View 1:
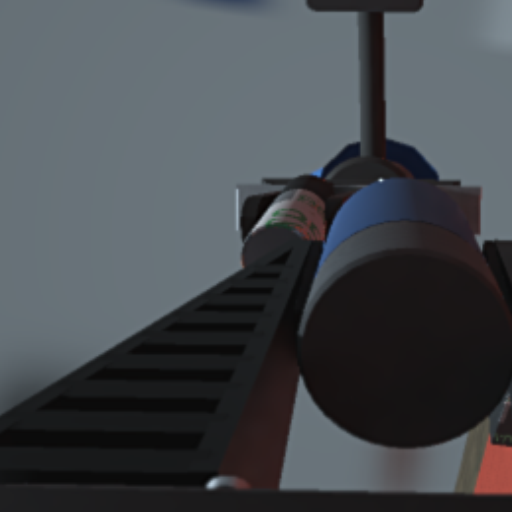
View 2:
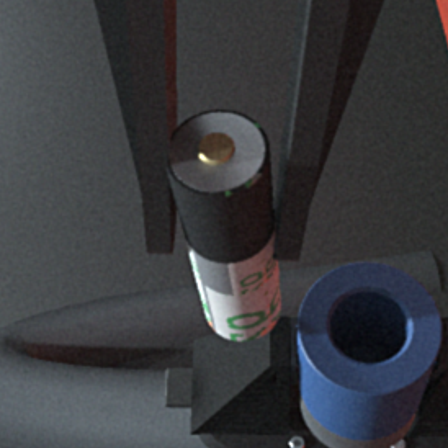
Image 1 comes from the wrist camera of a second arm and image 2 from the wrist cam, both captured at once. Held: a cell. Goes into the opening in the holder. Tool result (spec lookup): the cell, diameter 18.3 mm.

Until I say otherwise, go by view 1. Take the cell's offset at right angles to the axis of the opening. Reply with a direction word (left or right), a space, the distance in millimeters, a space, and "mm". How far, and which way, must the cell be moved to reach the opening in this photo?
right 28 mm
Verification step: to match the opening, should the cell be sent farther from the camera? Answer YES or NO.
NO
